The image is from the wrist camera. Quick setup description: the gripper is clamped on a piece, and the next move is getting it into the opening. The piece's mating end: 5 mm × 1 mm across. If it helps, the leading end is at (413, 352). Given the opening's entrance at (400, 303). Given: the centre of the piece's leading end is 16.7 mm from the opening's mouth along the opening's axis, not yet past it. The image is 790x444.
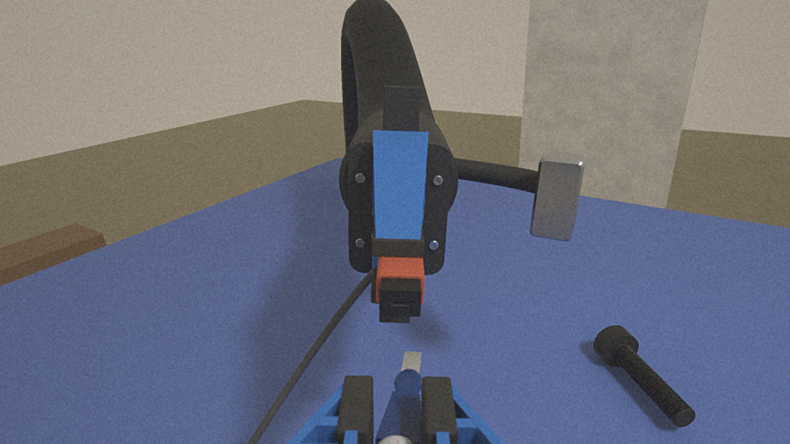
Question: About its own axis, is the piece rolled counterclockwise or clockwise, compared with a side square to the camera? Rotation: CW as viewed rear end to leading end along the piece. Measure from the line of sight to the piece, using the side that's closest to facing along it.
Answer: counterclockwise
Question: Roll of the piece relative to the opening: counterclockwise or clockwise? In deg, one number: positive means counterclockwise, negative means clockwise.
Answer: +1
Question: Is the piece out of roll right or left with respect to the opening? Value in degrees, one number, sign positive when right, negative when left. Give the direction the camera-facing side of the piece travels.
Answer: -1
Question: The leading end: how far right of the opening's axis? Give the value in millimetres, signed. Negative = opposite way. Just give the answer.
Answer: +3.7
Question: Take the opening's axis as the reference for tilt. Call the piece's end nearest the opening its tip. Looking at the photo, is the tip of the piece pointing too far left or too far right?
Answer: It's pointing too far right.
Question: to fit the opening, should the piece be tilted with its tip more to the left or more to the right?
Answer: left
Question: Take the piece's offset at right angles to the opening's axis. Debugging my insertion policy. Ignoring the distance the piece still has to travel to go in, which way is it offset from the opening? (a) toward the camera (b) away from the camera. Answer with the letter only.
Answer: b
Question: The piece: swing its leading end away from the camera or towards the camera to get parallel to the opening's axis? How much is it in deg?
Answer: 3° away
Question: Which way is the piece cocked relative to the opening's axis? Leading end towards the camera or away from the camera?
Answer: towards
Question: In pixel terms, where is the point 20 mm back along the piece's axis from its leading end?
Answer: (405, 403)
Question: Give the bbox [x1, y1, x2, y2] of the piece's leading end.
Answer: [404, 350, 421, 355]
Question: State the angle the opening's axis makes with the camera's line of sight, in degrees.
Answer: 30
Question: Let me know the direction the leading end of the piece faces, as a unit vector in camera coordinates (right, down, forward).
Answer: [0.14, -0.39, 0.91]
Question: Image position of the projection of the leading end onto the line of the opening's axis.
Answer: (400, 333)
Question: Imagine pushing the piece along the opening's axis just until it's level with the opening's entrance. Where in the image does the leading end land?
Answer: (412, 321)
